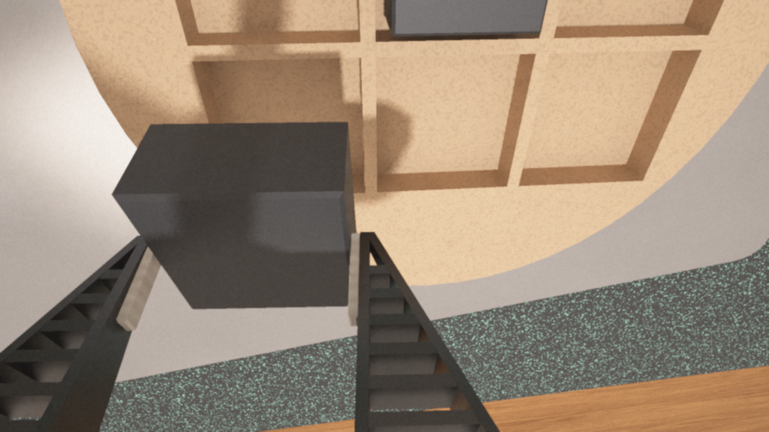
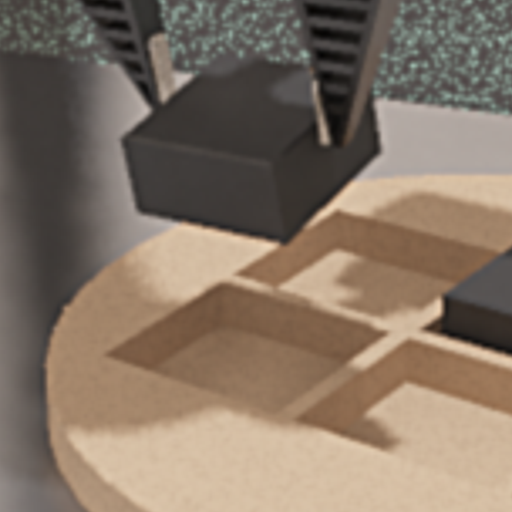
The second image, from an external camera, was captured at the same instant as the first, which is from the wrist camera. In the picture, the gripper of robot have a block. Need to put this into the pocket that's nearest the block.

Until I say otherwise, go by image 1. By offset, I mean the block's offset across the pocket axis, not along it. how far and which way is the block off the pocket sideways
1.8 mm left
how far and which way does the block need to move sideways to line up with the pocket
1.8 mm right
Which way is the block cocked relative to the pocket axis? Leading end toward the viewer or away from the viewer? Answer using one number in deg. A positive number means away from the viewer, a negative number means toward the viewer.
-12
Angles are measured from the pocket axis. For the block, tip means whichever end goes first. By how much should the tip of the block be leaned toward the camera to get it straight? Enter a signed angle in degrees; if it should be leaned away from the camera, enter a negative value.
-12°
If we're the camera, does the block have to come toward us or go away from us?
away from us
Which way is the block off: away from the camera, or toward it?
toward
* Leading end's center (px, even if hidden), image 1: [270, 188]
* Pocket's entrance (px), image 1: [288, 135]
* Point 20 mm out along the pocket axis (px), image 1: [282, 165]
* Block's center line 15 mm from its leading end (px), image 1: [260, 234]
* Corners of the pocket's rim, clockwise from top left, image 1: [191, 61], [361, 57], [365, 192], [229, 198]
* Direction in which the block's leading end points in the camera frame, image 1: [-0.02, -0.76, 0.66]
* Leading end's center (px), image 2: [259, 186]
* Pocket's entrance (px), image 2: [246, 343]
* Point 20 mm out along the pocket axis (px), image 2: [246, 271]
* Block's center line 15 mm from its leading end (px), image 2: [249, 133]
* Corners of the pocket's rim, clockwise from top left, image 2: [102, 355], [221, 280], [392, 332], [275, 414]
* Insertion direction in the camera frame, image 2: [0.08, 0.91, 0.42]
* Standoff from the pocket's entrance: 40.6 mm
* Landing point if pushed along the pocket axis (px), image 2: [259, 335]
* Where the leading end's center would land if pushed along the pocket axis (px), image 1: [286, 120]
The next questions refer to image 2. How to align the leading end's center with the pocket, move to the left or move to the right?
Left
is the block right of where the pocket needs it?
yes
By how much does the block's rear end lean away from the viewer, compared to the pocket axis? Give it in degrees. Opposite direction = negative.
-7
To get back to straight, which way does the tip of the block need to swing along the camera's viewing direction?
Toward the camera
